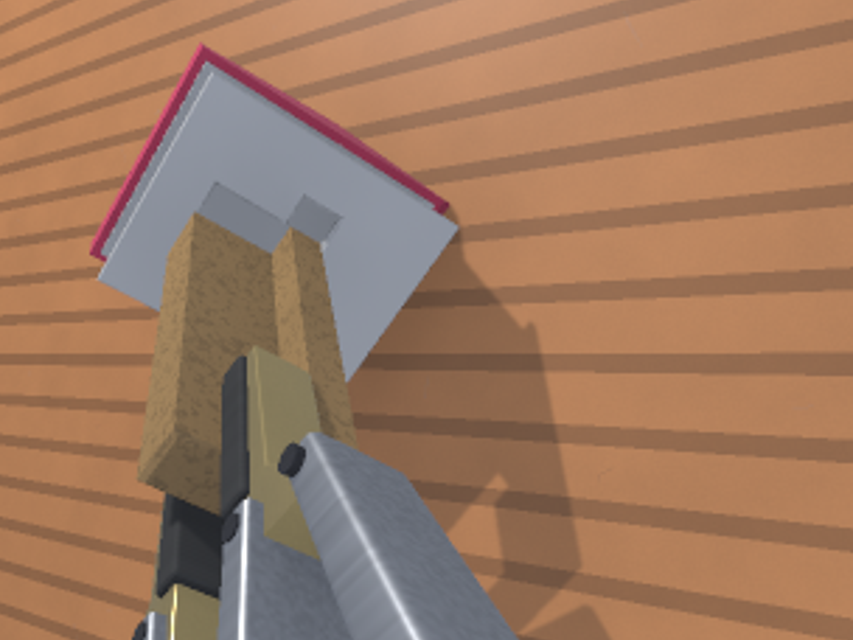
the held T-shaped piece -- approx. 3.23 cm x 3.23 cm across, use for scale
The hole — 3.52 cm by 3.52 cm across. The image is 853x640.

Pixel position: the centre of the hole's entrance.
[254, 242]
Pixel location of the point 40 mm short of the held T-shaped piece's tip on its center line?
[234, 342]
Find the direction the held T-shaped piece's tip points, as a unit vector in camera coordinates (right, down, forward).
[0.01, -0.59, 0.81]
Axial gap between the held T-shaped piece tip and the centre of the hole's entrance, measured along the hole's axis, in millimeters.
17.2 mm
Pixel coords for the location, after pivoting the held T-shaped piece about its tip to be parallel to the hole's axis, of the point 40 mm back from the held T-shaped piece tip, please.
[251, 318]
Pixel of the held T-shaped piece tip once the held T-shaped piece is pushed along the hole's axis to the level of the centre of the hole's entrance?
[228, 240]
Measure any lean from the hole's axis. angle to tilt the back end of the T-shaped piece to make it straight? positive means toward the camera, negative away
+6°
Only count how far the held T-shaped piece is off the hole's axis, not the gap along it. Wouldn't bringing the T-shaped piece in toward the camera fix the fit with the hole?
No
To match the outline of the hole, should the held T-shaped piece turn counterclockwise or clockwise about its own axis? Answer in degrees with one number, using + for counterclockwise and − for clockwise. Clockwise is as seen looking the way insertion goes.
-1
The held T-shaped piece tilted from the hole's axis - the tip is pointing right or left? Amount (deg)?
Right, 8°
